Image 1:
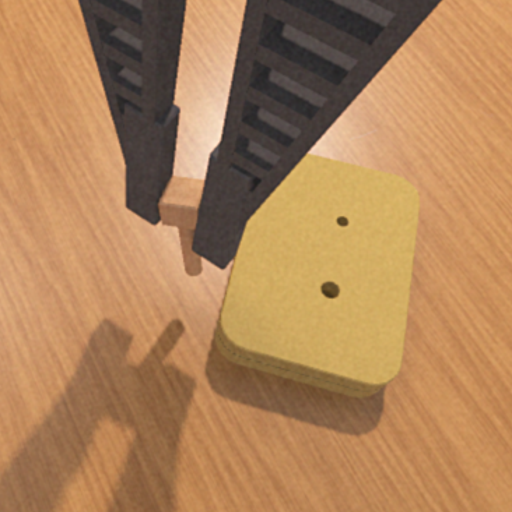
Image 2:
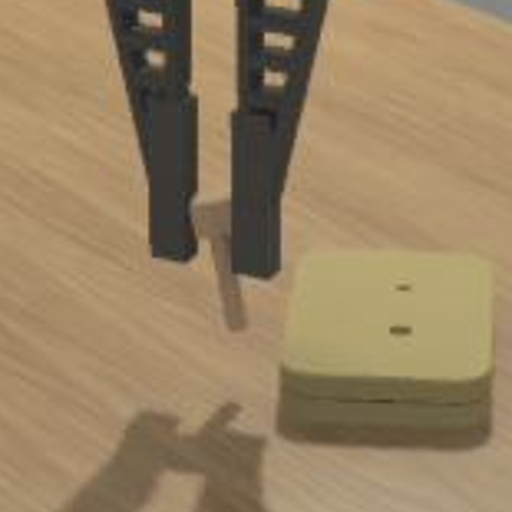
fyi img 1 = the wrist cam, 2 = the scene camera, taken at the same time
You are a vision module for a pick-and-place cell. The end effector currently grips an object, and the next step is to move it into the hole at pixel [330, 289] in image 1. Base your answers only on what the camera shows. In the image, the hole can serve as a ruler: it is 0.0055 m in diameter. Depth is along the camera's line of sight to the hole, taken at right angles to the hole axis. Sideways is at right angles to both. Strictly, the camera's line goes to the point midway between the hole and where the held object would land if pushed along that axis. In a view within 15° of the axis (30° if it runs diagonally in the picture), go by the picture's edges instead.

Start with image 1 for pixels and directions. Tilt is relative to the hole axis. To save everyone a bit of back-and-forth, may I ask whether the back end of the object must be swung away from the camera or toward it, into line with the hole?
Toward
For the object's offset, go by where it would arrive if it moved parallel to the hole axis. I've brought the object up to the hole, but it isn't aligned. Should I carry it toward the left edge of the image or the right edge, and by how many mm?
The right edge, 38.0 mm
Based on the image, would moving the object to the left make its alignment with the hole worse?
Yes
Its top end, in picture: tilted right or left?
left
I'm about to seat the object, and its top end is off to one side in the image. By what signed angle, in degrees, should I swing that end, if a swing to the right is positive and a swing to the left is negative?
12°
